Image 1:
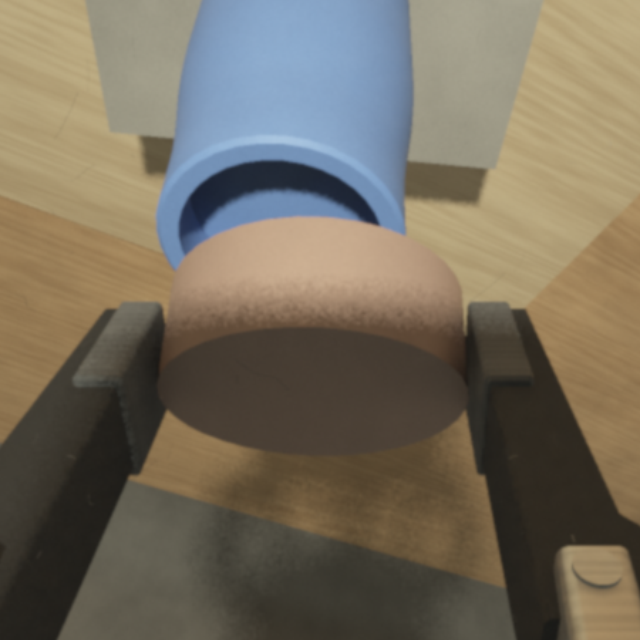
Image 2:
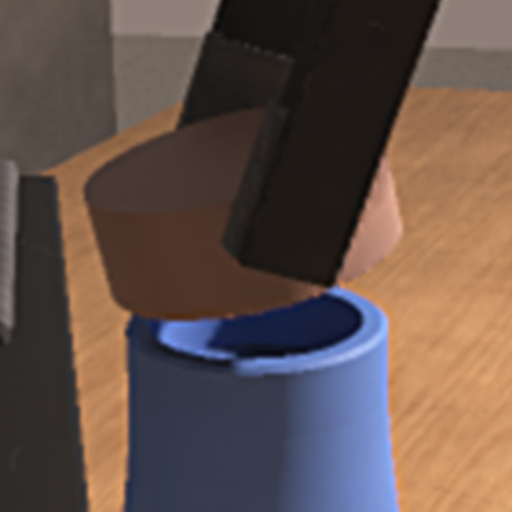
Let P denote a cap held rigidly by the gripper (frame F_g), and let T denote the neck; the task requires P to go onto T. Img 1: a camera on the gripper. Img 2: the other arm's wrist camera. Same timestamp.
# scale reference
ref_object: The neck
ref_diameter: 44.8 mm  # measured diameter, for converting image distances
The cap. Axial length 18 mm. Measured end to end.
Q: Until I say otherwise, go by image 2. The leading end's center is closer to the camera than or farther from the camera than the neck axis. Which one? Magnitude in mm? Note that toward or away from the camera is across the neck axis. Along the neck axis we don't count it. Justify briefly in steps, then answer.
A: Image 2: leading end at (253, 257), neck at (255, 319)
Image 1: leading end at (319, 305), neck at (282, 244)
Let g be the gap along the axis, d the offset away from image 2's camera, and s the offset to the right in image 2
s ≈ 0.0 mm
In image 2 it looks 10.2 mm out along the axis: 0.94 g + 0.35 d = 10.2
In image 1 it looks 7.4 mm across the axis (right is positive): -1.0 d = 7.4
Solving: g = 13.6 mm, d = -7.4 mm
Answer: 7.4 mm closer

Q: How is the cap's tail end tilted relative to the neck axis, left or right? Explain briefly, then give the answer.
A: Leading end at (253, 257)
10 mm back along its center line: (240, 201)
If it were straight, that would be at (252, 199)
The difference has a component of 12.5 px left
At about 6.2 px/mm, that's 12.5 / 6.2 = 2.0 mm
Its tail end leans asin(2.0 / 10) = 12° that way, so its leading end points right
Answer: Left

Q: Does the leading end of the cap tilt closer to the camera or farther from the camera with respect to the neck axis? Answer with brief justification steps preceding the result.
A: If it were straight, the cap would be seen about 72° from end-on
It's seen about 70° from end-on
Its tail end leans 72 - 70 = 2° closer to the camera, so its leading end points farther from the camera
Answer: Farther
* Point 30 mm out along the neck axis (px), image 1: (266, 376)
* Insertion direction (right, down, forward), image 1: [0.00, -0.78, 0.63]
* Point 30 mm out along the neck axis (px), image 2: (251, 149)
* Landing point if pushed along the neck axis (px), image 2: (255, 334)
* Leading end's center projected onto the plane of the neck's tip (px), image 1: (322, 250)

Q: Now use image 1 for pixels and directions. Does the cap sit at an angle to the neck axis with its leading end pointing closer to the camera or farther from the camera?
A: Closer

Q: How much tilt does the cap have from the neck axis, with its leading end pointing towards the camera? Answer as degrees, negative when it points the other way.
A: 12

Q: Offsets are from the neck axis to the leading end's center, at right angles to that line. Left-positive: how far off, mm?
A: -7.4 mm
